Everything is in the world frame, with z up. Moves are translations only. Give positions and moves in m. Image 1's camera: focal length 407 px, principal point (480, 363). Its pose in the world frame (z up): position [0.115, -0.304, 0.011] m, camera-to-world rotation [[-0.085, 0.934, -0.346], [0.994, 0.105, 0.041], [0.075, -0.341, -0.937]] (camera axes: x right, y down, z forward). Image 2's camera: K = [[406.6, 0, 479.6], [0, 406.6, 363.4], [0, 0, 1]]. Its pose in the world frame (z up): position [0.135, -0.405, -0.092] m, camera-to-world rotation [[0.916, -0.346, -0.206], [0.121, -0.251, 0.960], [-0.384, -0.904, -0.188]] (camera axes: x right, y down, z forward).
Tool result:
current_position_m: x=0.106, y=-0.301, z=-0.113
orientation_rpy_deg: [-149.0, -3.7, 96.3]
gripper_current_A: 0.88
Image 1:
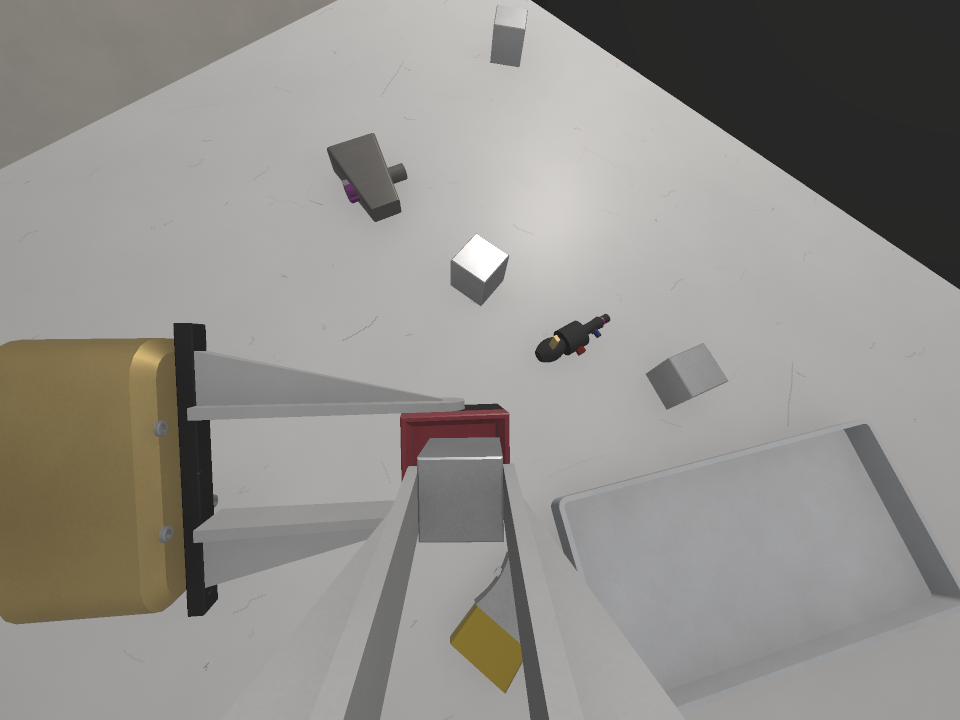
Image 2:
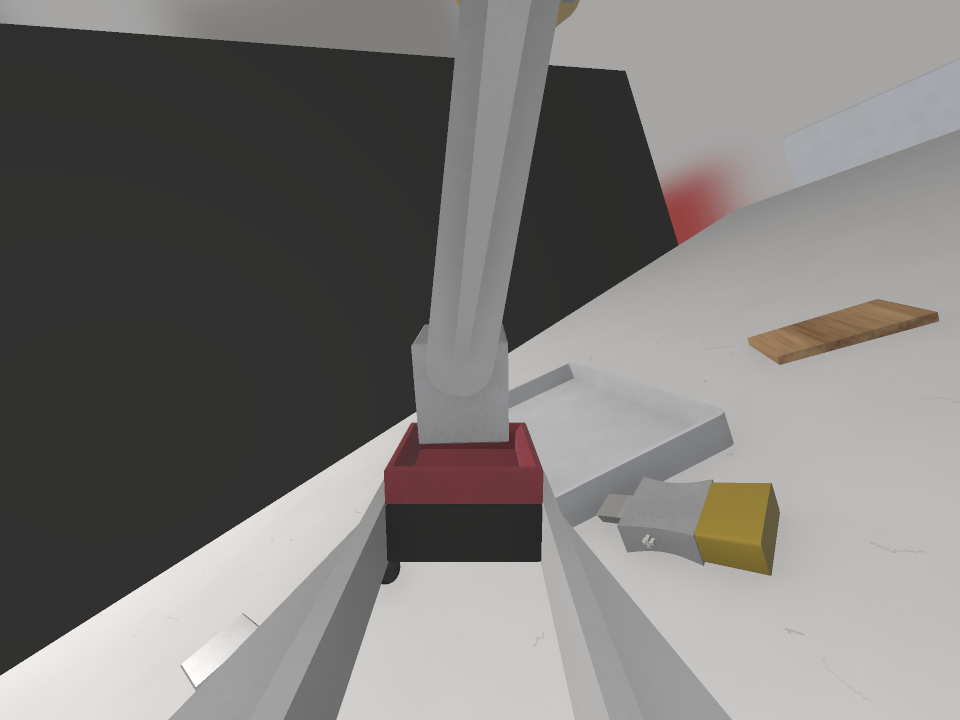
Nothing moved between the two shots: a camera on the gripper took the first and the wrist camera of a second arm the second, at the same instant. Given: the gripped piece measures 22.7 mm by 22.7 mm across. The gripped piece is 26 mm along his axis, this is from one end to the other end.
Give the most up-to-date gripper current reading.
0.88 A

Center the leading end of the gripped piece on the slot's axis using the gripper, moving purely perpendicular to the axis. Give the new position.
x=0.107, y=-0.303, z=-0.113
